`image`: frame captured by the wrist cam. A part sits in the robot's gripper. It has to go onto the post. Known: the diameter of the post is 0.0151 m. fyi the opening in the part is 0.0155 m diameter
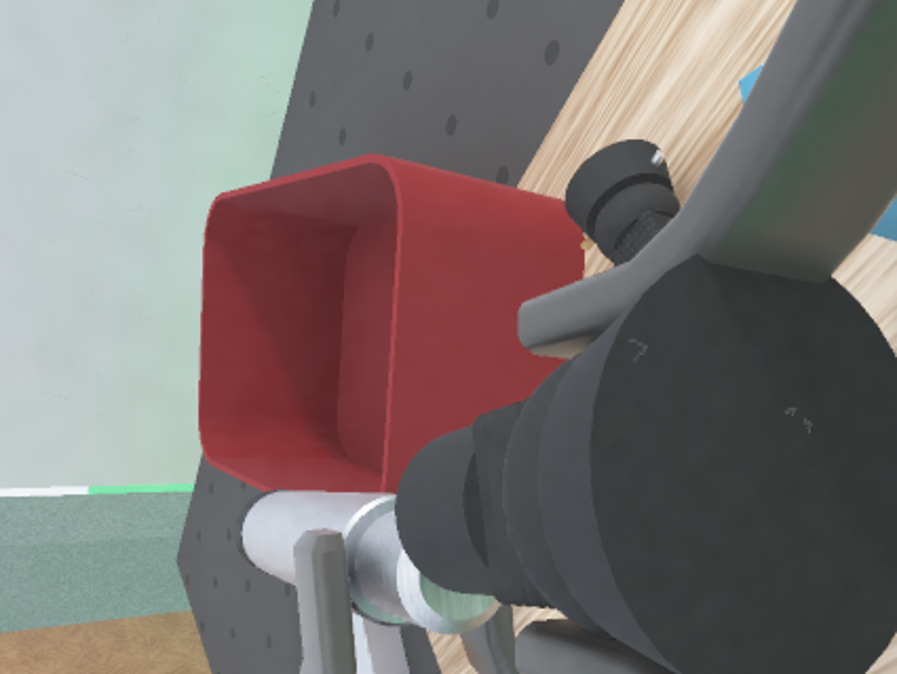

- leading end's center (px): [472, 511]
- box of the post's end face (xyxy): [418, 529, 503, 620]
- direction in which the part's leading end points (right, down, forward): [-0.52, 0.09, 0.85]
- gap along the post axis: 3.8 mm
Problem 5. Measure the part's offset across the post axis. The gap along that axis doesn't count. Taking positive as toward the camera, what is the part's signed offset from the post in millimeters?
+1.7 mm
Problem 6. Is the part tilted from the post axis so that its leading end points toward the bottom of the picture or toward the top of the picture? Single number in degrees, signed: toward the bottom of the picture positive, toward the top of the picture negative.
4.8
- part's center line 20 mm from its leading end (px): [560, 500]
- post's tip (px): [462, 574]
